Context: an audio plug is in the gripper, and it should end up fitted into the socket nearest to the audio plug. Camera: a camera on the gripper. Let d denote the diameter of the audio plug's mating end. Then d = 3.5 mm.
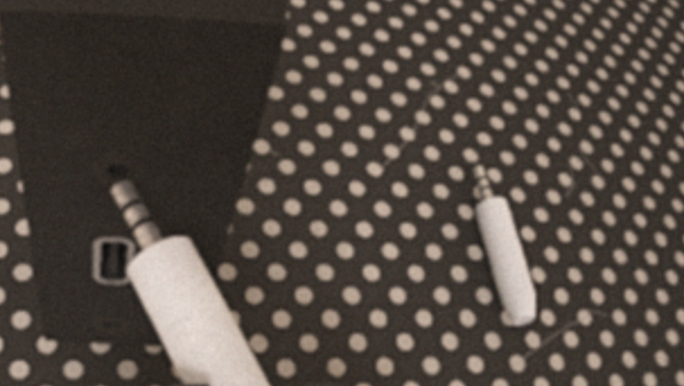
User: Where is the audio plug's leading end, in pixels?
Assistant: [120, 185]
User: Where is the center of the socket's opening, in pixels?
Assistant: [117, 170]
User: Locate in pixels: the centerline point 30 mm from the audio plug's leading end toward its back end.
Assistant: [208, 350]
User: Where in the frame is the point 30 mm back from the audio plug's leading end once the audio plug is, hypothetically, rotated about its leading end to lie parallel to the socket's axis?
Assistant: [111, 368]
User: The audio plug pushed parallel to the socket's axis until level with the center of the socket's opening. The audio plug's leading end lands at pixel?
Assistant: [120, 170]
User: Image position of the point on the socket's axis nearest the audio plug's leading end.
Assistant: [117, 185]
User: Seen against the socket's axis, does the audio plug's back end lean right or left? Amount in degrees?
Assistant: right, 27 degrees
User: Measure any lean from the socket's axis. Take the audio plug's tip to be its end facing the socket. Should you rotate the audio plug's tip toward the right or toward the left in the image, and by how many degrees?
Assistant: Toward the right, 27°
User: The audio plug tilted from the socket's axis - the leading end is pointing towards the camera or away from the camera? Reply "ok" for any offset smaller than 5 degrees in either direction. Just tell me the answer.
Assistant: ok
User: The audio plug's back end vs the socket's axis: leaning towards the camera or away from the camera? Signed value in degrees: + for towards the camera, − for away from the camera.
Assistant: +1
